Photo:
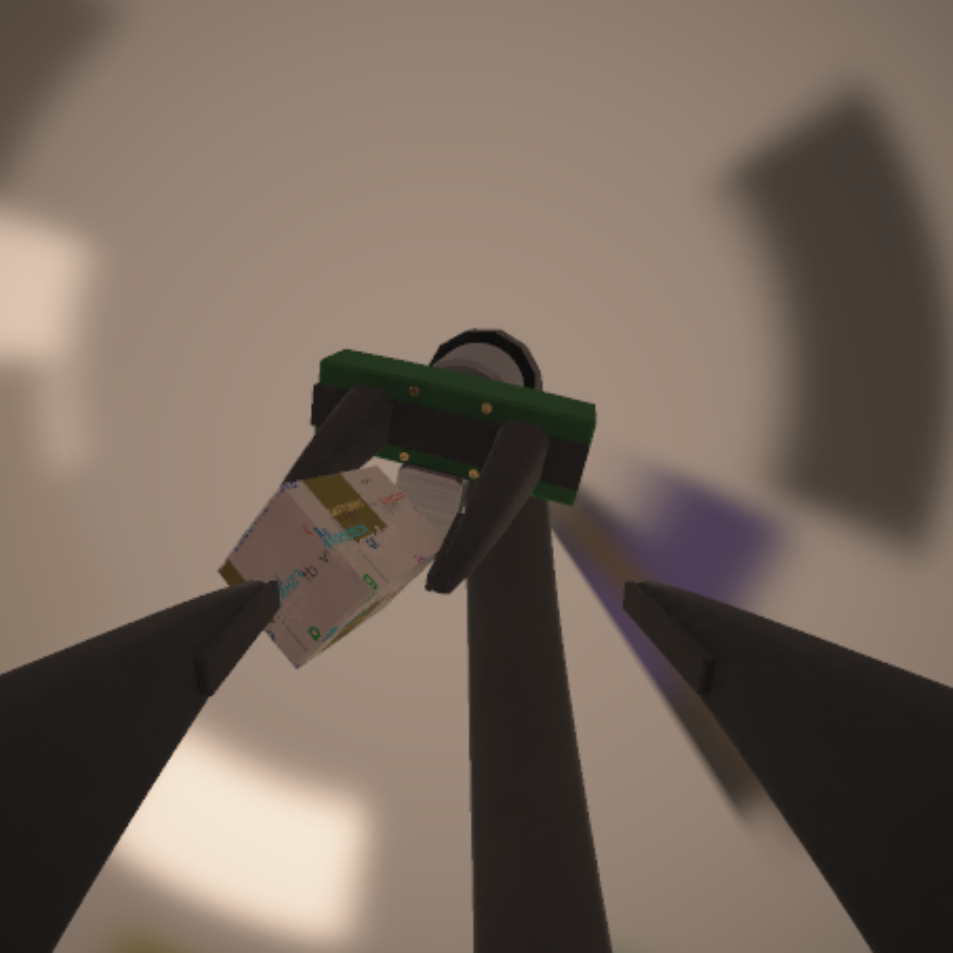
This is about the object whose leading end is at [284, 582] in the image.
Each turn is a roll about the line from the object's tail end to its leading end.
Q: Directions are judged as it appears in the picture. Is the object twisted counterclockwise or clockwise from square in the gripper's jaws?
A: clockwise
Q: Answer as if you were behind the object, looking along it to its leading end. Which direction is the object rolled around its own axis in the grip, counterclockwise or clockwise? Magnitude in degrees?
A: 31° counterclockwise
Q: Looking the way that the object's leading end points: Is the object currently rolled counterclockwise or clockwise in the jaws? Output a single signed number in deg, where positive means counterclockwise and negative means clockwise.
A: 31
